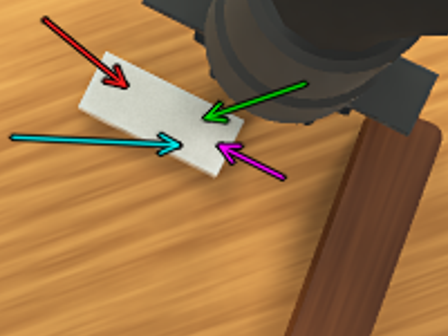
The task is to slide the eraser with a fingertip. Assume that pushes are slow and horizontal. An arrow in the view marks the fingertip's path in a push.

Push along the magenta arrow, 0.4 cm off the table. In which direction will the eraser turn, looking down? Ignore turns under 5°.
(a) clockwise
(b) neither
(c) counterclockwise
b

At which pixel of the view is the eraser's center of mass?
(160, 114)

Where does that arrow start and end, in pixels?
From (283, 177) to (220, 146)
